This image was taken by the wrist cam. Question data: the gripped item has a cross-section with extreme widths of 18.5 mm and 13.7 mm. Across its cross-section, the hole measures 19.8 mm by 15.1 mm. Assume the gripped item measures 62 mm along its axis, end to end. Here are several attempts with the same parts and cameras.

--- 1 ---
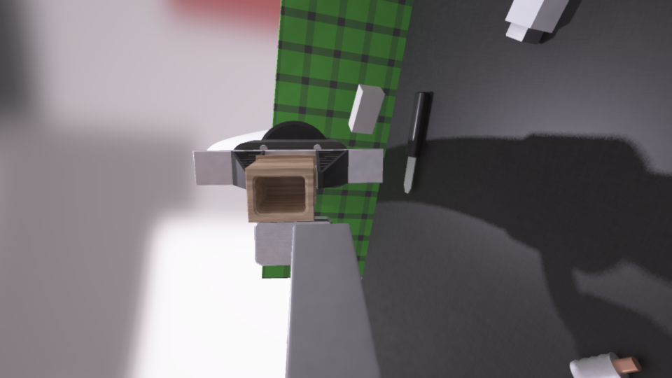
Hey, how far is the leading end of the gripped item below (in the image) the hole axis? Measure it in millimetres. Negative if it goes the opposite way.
9.9

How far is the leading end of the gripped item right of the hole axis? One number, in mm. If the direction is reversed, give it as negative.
15.3

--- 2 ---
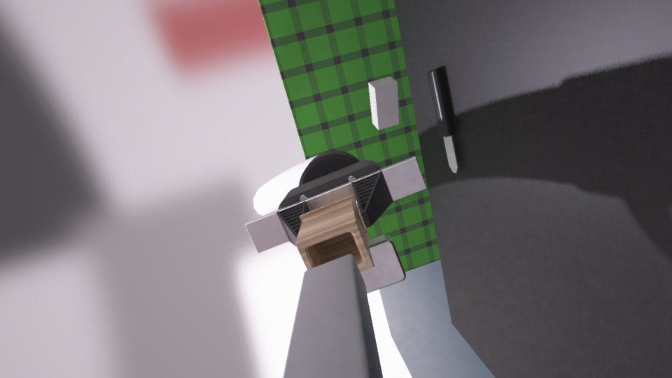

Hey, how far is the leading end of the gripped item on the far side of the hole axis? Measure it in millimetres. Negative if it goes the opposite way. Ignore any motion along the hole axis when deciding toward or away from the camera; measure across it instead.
-0.4

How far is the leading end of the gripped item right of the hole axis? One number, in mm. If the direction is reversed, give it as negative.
-0.2

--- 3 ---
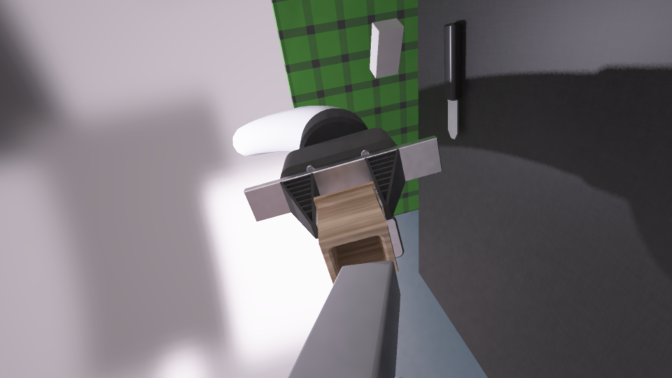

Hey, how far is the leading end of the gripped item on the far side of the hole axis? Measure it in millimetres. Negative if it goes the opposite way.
0.0

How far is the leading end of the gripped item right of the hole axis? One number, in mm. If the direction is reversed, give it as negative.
1.9

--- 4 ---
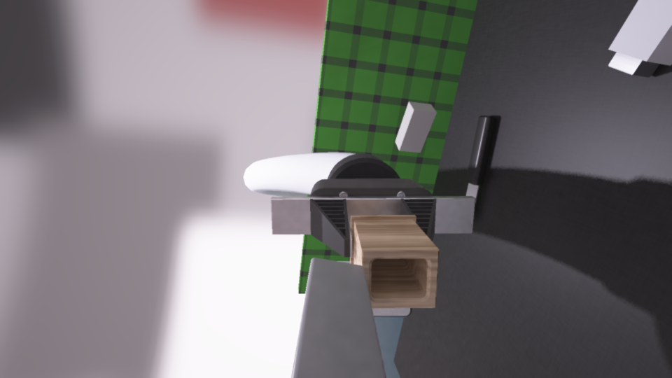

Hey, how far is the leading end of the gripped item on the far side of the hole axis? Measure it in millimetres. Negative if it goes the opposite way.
-6.0

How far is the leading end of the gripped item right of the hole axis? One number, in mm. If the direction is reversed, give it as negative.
-22.1

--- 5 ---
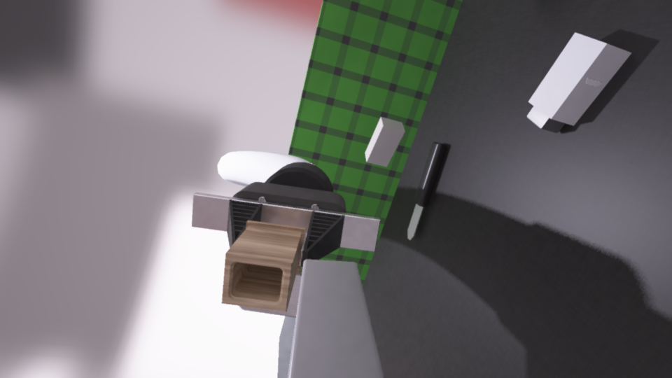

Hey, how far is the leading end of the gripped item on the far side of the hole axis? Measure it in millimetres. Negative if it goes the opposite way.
-17.8

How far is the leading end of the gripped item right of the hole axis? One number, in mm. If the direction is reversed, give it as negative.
25.6

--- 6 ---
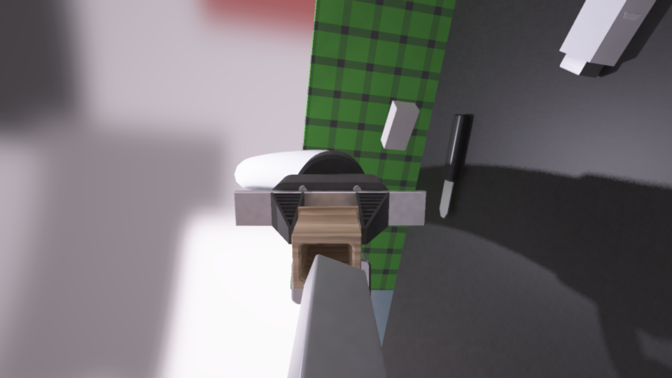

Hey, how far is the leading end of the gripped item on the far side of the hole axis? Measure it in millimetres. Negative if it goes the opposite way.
0.1

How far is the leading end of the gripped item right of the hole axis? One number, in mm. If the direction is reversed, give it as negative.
3.2

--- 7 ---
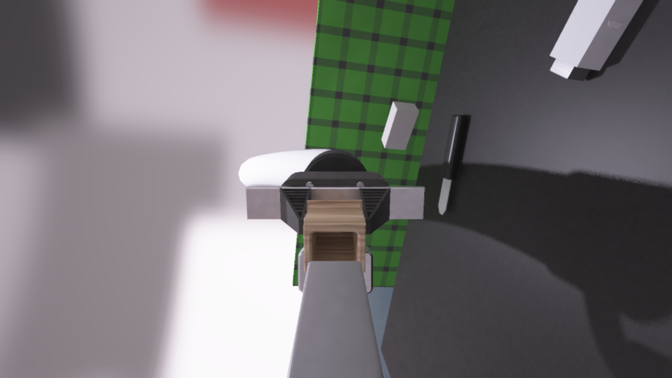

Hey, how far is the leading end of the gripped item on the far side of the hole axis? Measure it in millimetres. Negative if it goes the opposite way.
0.0

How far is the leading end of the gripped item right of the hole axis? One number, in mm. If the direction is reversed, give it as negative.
0.0

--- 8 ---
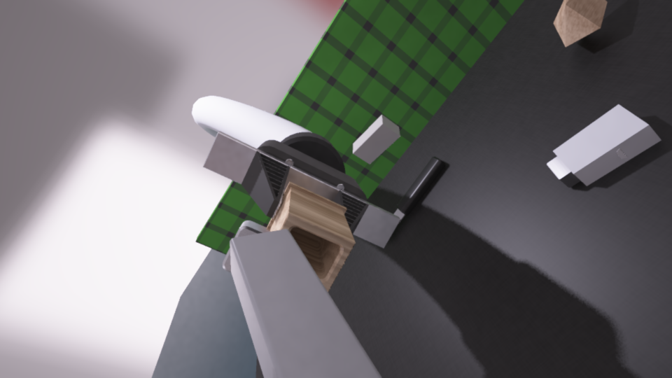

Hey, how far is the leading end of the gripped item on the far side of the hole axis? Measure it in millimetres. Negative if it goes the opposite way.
-5.6

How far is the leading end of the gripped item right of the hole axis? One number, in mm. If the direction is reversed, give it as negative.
-16.5
